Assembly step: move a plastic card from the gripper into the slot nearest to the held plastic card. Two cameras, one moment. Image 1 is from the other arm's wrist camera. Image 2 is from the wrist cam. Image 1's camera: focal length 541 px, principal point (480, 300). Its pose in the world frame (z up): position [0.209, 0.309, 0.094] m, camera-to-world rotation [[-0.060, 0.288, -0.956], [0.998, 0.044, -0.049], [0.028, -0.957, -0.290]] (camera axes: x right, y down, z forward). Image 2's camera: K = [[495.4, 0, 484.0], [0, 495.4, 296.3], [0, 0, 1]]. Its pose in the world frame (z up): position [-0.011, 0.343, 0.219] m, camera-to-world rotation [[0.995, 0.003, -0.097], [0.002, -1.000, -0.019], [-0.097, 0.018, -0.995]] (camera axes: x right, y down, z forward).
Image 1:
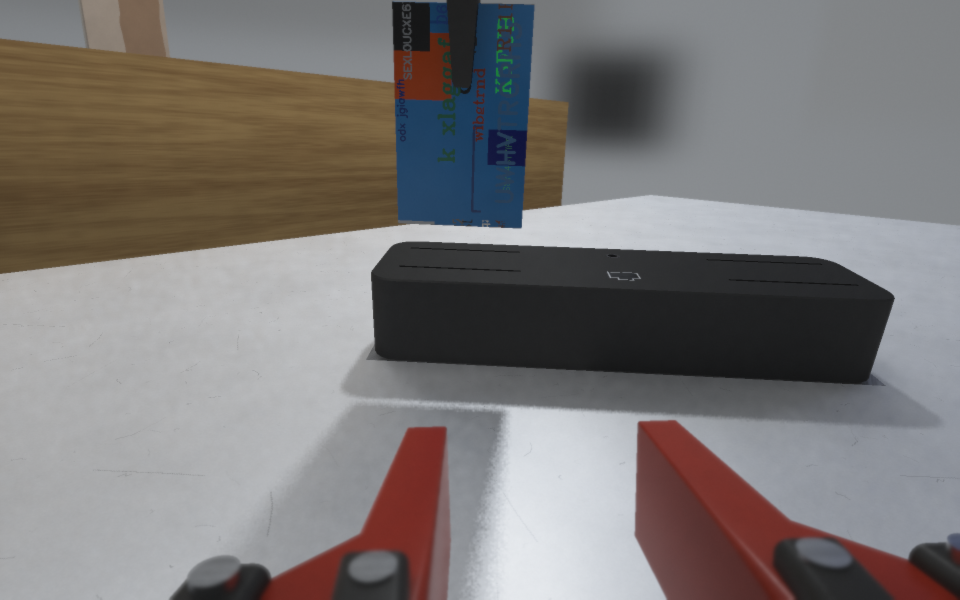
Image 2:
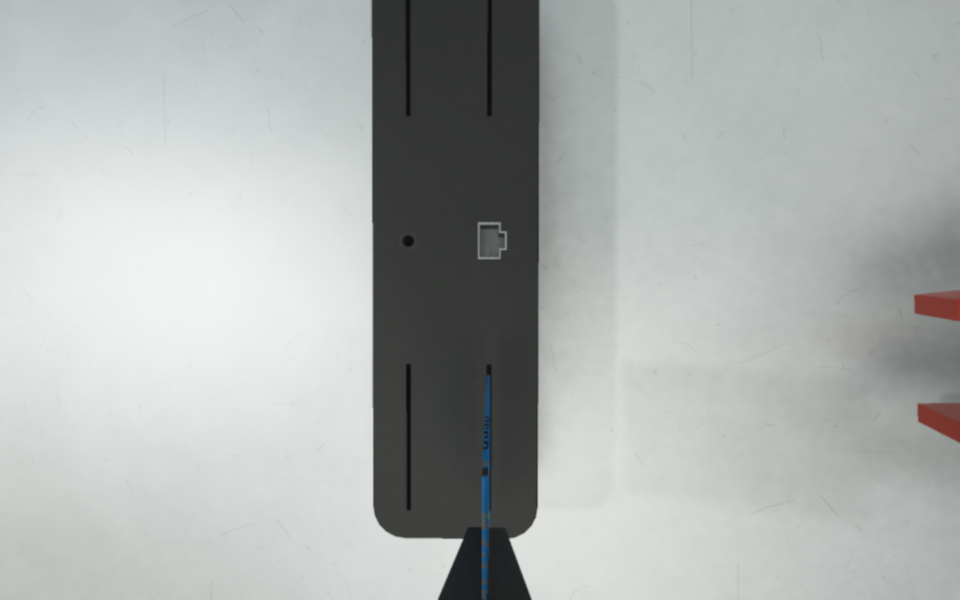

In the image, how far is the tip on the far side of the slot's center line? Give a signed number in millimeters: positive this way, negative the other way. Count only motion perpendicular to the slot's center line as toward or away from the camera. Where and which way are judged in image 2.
0.0
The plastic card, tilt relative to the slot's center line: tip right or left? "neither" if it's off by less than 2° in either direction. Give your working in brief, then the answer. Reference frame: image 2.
Tip at (488, 455)
50 mm back along its center line: (486, 527)
If it were straight, that would be at (486, 529)
The difference has a component of 0.4 px right
At about 4.32 px/mm, that's 0.4 / 4.32 = 0.1 mm
Its rear end leans asin(0.1 / 50) = 0° that way
Answer: neither
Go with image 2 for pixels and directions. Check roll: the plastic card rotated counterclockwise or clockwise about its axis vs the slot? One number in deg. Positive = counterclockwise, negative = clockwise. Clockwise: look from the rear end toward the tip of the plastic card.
0
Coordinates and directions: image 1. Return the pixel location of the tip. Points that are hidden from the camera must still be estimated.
(459, 225)
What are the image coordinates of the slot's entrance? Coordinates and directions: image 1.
(459, 268)
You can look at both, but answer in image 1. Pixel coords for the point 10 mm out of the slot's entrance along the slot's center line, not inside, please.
(459, 247)
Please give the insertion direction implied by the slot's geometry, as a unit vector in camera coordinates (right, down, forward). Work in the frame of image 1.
[-0.02, 0.93, 0.37]
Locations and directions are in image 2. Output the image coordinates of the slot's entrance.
(488, 437)
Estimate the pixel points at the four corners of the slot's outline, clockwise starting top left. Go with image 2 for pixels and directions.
(486, 366), (491, 366), (491, 509), (486, 509)
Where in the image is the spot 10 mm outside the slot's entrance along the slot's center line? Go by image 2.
(488, 446)
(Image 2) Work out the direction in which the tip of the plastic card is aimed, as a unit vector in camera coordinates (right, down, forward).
[0.01, -0.01, 1.00]
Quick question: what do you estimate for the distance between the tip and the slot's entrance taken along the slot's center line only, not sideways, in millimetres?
19.6 mm
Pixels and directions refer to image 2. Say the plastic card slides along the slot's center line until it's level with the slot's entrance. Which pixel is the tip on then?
(488, 437)
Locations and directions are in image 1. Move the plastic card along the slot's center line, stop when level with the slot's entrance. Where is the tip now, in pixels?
(459, 268)
